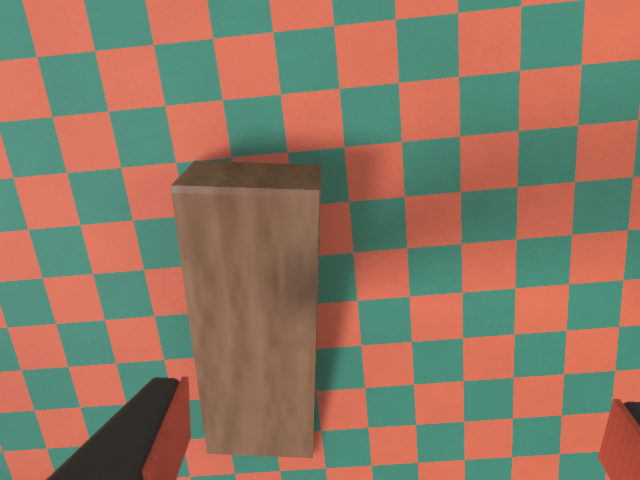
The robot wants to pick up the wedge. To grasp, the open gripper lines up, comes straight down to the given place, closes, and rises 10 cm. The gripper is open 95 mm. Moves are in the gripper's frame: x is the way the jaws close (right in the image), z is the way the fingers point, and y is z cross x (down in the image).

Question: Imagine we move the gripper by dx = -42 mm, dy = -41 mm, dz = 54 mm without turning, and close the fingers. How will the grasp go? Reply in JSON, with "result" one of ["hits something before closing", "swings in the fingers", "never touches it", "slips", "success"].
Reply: {"result": "success"}

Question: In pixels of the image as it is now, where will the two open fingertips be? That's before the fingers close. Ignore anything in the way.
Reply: (85, 167) and (411, 183)

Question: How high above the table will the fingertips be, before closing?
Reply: 5 mm

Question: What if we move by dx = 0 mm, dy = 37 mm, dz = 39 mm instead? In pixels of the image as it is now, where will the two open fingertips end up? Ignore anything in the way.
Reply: (223, 426) and (526, 442)
